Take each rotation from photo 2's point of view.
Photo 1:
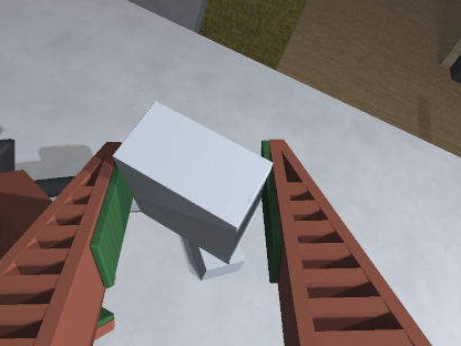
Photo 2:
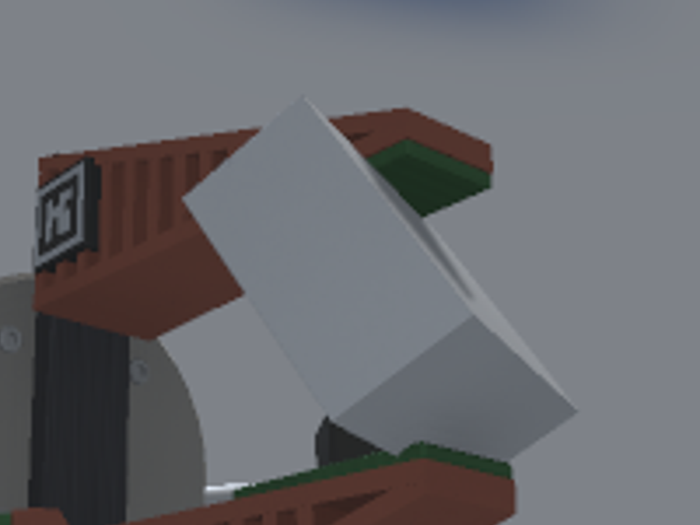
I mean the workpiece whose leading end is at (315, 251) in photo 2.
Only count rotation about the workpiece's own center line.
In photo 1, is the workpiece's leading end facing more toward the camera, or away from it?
away
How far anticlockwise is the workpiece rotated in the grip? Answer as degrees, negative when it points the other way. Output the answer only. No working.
30
